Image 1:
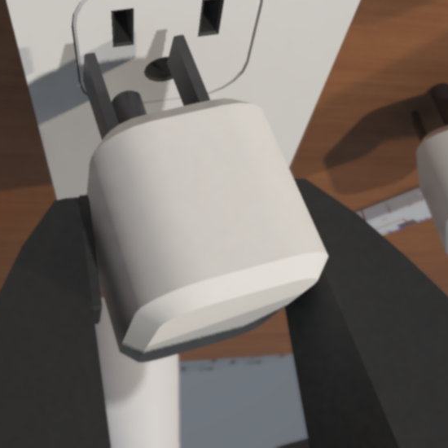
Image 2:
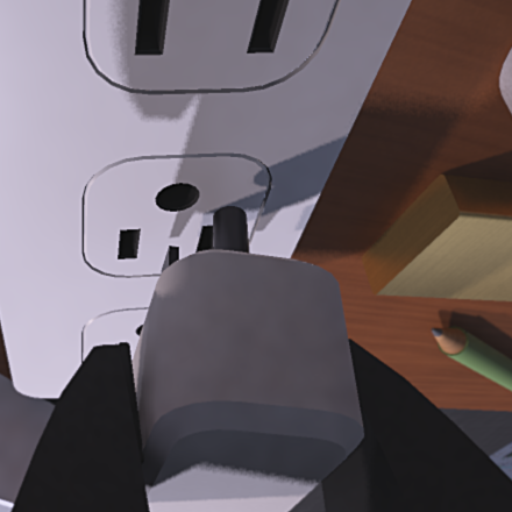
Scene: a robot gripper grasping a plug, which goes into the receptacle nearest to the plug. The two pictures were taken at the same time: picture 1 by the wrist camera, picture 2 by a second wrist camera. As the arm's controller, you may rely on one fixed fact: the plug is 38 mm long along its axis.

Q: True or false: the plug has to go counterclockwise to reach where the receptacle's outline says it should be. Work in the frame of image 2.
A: True.

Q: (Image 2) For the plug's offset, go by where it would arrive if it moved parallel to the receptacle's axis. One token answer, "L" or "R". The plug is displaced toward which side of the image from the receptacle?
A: R

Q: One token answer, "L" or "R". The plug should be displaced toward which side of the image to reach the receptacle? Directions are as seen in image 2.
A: L

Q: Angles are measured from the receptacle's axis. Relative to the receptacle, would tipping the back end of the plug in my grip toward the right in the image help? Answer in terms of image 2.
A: Yes

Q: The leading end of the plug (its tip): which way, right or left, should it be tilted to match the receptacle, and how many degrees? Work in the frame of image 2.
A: Left, 7°

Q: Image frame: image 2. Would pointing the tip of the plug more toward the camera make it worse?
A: No

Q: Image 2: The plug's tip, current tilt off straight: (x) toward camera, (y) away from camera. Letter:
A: y
